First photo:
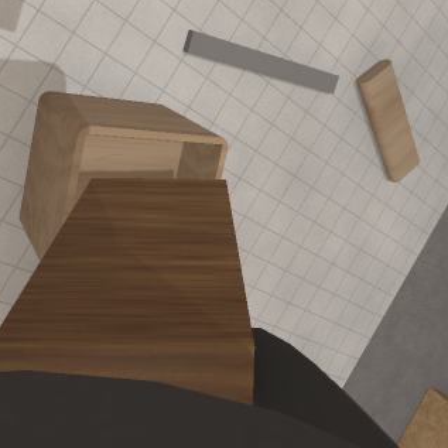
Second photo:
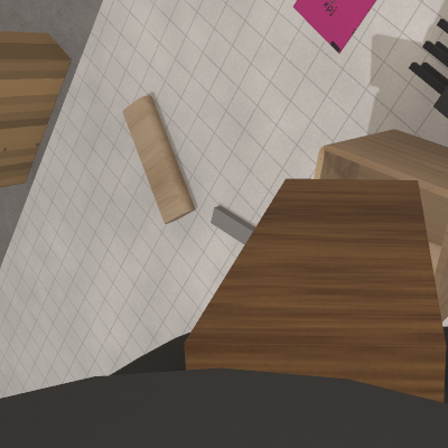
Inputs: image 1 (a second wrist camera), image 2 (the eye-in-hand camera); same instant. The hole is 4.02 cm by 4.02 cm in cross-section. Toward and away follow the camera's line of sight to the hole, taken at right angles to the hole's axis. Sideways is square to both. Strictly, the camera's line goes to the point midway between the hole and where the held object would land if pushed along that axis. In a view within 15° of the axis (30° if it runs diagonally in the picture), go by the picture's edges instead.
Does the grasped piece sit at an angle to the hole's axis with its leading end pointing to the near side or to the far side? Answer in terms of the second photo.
Far side
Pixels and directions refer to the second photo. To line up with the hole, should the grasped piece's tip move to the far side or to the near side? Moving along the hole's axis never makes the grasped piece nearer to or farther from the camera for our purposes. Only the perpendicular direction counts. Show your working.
The second photo: leading end at (351, 241), hole at (370, 242)
The first photo: leading end at (159, 241), hole at (144, 211)
Let g be the gap along the axis, d the offset away from the second photo's camera, and s the offset downward in the second photo
s ≈ -2.6 mm
In the second photo it looks 4.0 mm out along the axis: 0.58 g + 0.81 d + 0.01 s = 4.0
In the first photo it looks 2.8 mm across the axis (down is positive): -1.0 d - 0.08 s = 2.8
Solving: g = 10.6 mm, d = -2.6 mm
Final answer: Far side
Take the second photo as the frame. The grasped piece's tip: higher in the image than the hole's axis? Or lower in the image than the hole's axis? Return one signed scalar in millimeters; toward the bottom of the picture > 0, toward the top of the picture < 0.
-2.6
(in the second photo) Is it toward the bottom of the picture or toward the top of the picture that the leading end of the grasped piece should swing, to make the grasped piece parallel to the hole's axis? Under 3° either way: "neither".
Down
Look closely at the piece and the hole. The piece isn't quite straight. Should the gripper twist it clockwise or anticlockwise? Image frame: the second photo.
clockwise
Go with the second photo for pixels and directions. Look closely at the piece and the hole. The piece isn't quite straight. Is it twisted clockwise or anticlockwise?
anticlockwise
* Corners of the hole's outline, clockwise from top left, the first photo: (86, 133), (223, 144), (193, 275), (58, 284)
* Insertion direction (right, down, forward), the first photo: [-0.48, -0.24, 0.84]
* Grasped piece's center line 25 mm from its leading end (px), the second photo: (343, 291)
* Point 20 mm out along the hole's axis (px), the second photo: (328, 266)
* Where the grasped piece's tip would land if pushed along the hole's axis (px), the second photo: (372, 229)
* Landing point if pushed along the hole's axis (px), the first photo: (142, 223)
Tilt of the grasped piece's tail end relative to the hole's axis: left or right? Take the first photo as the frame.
Left
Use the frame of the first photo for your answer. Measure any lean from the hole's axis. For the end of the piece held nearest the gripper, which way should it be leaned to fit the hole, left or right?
right
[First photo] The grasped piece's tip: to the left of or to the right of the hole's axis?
Left
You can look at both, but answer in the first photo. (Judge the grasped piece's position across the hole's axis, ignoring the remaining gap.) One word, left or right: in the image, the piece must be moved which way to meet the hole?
right
